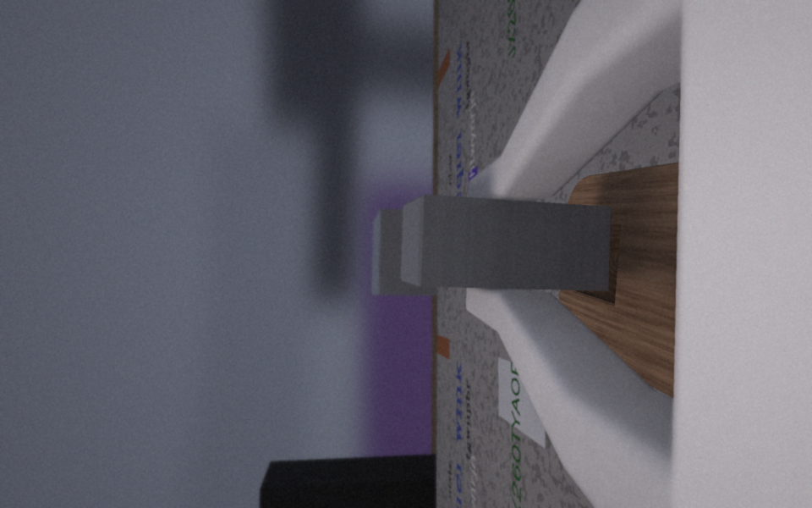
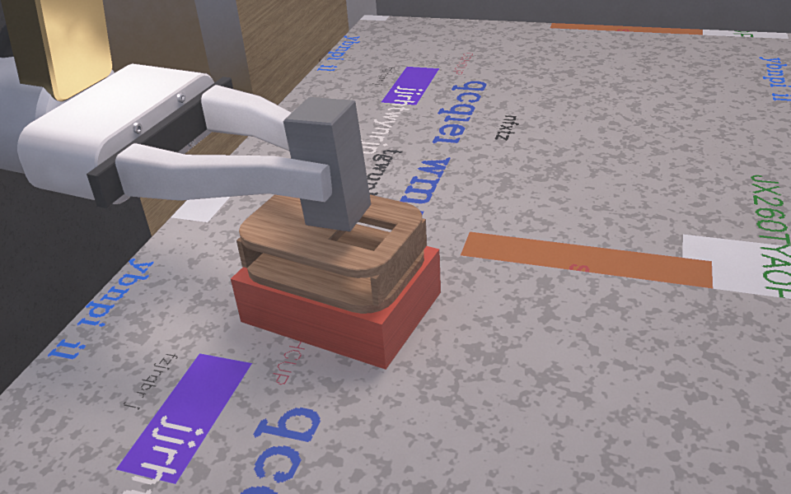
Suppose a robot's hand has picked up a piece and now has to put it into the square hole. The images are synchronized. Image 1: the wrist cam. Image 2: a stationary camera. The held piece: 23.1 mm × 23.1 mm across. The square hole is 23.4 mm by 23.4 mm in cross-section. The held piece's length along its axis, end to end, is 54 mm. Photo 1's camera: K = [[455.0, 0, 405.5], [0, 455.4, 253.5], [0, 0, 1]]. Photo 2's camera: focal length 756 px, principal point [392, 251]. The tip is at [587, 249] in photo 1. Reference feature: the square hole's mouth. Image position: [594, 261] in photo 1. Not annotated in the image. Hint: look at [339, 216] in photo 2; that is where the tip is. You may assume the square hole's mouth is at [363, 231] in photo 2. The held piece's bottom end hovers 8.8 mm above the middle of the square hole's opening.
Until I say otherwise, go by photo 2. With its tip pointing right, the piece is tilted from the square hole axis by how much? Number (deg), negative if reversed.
2.8
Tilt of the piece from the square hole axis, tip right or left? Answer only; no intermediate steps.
right
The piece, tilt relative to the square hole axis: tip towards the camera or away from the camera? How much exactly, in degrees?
towards, 0.7°
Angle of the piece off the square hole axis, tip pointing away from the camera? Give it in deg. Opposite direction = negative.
-0.7
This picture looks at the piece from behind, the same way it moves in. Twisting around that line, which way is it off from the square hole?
Counterclockwise.
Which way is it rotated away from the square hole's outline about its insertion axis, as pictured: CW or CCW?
CCW
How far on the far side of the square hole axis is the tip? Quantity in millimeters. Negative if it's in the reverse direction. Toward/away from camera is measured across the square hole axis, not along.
1.7
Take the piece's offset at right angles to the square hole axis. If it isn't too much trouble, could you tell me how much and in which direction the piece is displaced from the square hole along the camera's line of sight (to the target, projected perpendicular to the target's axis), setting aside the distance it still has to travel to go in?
1.7 mm away from the camera
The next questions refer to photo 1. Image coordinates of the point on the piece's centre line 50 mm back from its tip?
[425, 241]
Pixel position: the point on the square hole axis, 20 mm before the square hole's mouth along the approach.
[536, 259]
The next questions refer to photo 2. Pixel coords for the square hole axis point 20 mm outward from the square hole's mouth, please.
[360, 195]
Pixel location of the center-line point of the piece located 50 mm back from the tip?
[321, 118]
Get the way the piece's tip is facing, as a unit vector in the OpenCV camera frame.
[0.11, 0.81, 0.58]
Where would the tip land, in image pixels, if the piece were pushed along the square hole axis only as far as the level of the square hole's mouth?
[341, 231]
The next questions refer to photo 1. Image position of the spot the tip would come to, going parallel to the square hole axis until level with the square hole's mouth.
[614, 249]
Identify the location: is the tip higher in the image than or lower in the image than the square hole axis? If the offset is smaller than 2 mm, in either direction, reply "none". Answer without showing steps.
higher
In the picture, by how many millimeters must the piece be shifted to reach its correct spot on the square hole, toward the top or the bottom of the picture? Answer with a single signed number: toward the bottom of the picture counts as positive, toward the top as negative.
+3.7 mm
